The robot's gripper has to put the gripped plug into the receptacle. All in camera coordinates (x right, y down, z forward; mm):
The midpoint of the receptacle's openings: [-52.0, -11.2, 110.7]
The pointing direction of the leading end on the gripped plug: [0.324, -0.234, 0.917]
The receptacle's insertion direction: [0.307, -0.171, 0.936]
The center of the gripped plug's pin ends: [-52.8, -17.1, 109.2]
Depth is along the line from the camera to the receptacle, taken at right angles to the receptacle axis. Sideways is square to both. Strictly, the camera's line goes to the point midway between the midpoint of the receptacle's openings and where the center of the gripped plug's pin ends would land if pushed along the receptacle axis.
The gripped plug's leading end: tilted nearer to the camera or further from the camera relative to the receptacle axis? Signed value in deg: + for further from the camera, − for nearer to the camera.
-1
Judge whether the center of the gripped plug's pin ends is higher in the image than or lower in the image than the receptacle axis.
higher
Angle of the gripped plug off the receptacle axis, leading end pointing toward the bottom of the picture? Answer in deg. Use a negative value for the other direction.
-4
